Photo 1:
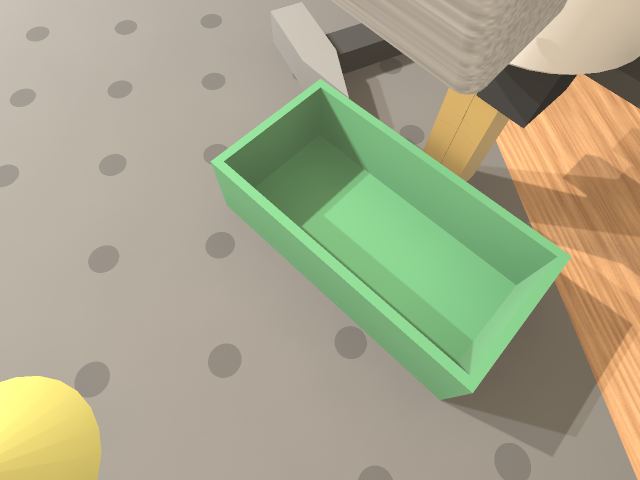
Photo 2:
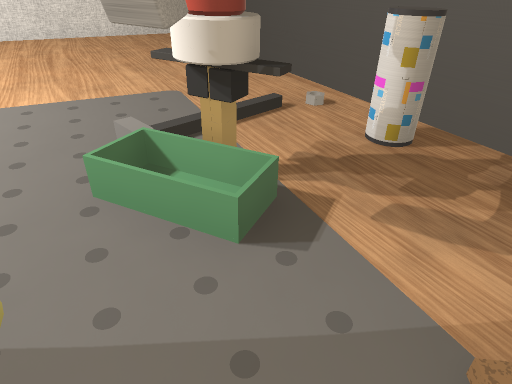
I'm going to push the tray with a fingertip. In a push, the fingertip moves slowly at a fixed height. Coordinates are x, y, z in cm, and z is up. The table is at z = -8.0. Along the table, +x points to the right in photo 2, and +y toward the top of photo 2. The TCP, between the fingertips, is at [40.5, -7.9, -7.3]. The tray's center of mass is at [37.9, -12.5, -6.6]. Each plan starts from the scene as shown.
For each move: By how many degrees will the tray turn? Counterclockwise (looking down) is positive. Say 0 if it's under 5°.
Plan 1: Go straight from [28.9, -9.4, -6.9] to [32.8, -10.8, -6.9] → 0
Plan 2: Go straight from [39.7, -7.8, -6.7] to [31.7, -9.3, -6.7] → 24
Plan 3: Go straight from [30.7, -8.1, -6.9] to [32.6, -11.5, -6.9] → 9
